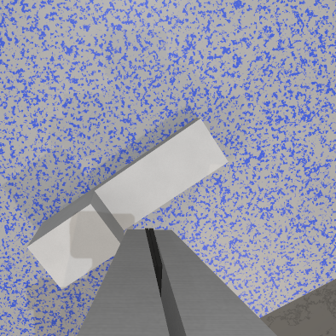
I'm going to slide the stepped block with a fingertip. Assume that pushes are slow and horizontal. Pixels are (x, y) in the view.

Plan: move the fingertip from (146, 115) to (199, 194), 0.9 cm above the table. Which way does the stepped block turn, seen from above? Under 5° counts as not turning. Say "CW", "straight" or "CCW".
CW
